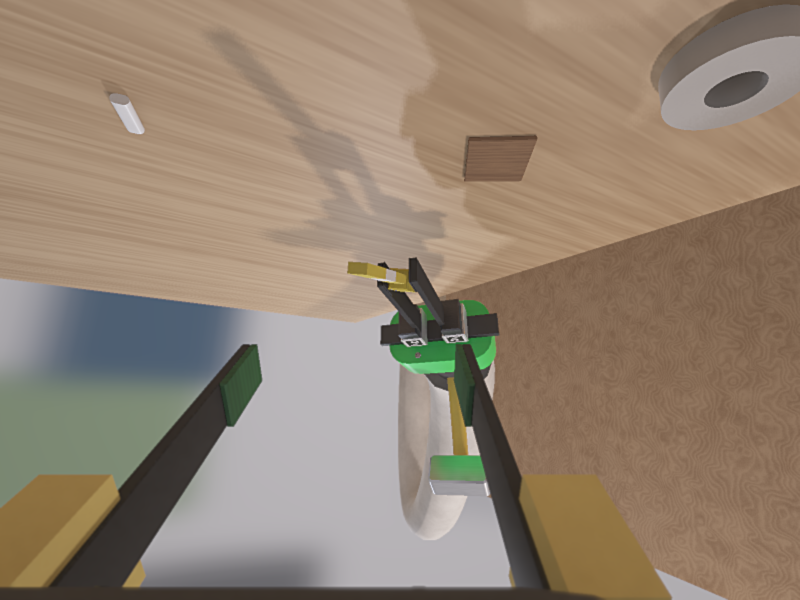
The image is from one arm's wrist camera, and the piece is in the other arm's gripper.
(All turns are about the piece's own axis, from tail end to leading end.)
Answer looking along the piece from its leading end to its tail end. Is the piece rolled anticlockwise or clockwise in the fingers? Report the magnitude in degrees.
clockwise, 11.8 degrees
